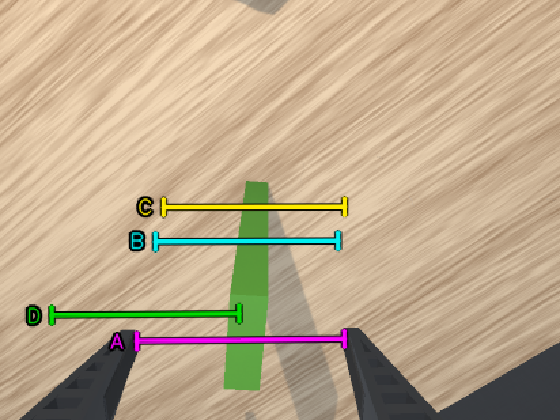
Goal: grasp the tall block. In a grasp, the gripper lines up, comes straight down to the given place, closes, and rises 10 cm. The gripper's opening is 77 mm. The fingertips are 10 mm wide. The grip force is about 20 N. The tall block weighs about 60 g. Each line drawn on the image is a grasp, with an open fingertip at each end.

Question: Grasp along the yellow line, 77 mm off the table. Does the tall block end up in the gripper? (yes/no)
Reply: no
